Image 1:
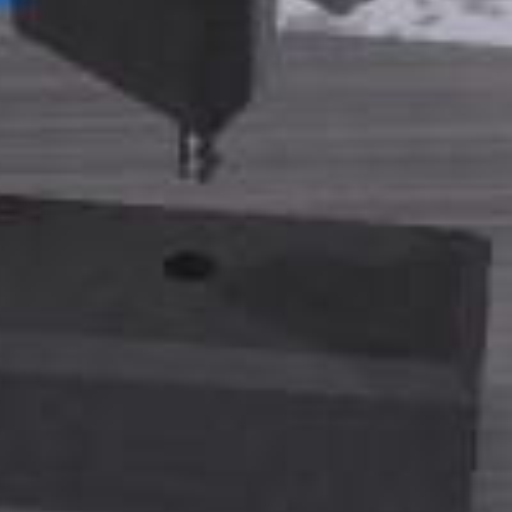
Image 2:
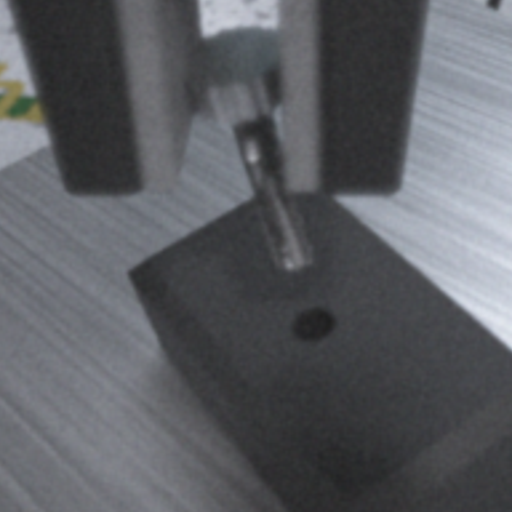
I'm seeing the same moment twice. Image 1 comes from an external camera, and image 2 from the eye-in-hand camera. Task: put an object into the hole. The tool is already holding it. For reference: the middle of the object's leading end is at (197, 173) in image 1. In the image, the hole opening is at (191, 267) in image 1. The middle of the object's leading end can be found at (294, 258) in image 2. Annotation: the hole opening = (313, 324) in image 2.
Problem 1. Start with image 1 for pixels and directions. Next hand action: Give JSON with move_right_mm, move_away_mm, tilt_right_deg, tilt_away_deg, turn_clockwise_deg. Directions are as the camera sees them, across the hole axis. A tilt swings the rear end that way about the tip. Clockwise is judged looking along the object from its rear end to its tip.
{"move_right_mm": -0.2, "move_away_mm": 0.2, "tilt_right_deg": 0, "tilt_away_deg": 0, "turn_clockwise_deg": 0}
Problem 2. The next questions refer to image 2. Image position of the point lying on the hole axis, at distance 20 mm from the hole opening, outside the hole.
(255, 131)
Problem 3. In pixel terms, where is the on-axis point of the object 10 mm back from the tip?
(263, 157)
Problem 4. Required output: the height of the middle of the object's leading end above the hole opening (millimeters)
7.4
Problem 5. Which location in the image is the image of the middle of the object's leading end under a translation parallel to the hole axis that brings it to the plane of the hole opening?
(313, 322)
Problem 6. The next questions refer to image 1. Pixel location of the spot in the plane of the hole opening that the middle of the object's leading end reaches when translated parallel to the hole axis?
(193, 268)
